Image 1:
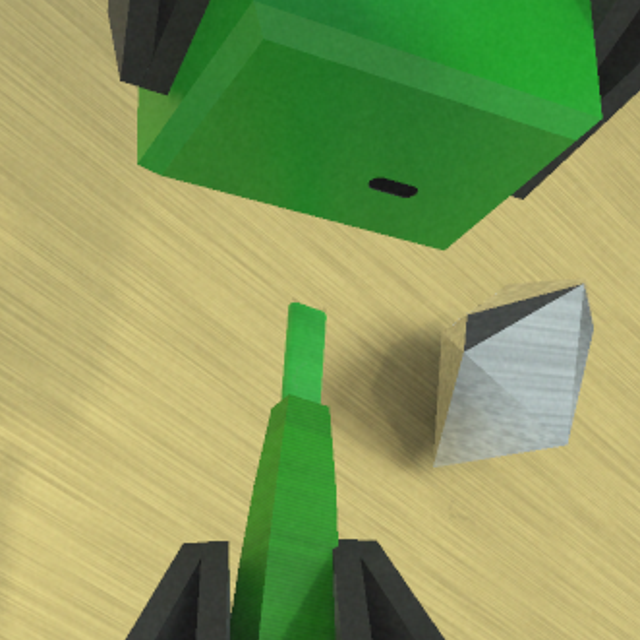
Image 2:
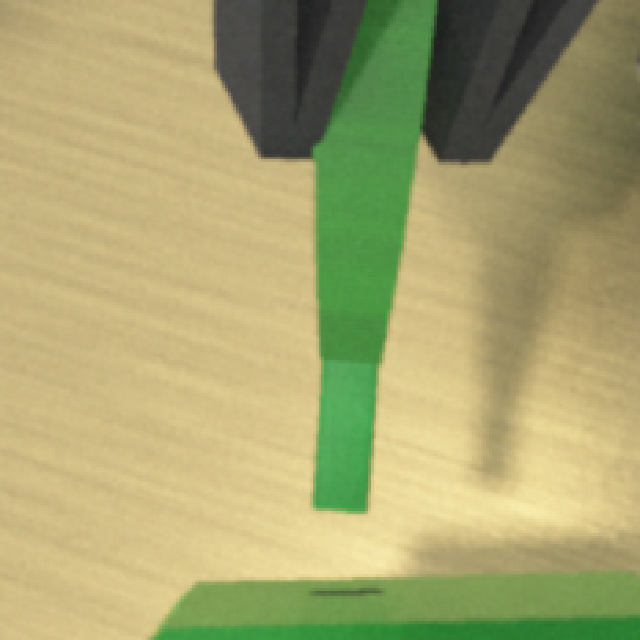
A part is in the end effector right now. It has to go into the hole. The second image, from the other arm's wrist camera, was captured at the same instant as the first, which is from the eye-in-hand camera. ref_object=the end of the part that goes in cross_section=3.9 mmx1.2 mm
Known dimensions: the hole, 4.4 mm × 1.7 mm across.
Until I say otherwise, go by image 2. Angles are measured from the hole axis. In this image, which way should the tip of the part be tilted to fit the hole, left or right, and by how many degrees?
Right, 6 degrees
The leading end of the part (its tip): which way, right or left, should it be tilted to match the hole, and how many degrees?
Right, 6°
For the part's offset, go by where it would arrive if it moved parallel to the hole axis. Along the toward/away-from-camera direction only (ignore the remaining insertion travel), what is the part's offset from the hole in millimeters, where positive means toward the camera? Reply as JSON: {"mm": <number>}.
{"mm": -16.4}
